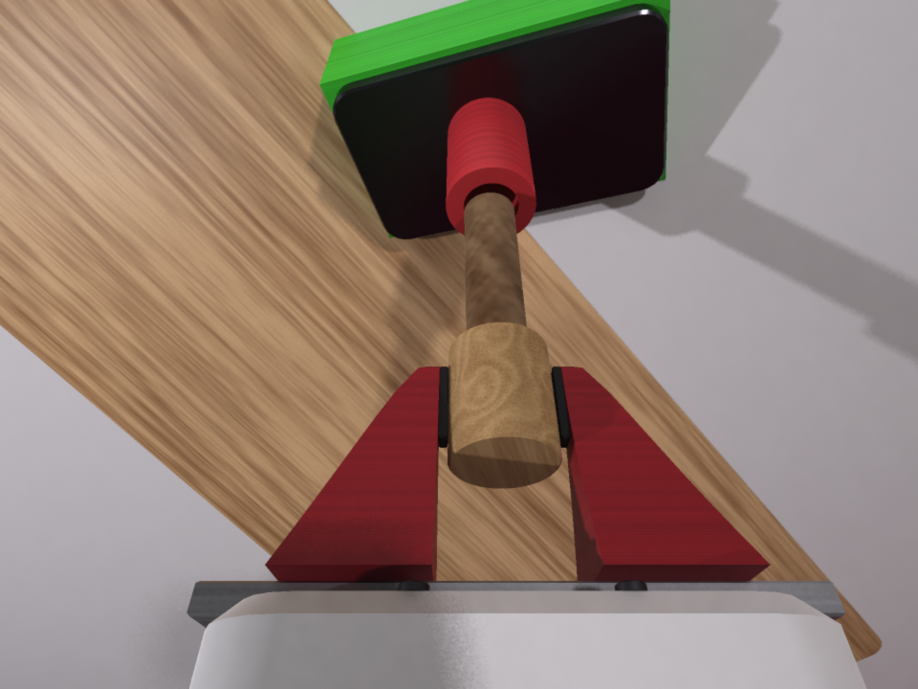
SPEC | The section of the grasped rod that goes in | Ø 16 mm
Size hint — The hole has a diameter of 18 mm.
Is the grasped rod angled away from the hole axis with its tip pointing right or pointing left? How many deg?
0 deg
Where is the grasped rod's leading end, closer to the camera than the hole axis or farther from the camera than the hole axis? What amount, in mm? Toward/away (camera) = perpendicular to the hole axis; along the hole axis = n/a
Closer, 0.4 mm
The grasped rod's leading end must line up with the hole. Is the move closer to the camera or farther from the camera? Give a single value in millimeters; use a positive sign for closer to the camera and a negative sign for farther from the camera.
-0.4
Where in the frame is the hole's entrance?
[491, 206]
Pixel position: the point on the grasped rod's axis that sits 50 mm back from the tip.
[496, 327]
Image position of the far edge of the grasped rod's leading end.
[490, 227]
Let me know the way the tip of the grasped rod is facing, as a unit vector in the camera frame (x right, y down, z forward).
[0.00, -0.77, 0.64]
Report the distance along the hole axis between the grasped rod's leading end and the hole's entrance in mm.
2.6 mm
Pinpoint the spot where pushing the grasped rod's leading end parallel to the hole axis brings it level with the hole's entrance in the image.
[488, 206]
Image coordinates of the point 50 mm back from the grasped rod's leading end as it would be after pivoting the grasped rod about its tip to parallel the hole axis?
[495, 327]
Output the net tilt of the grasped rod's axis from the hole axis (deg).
0 deg
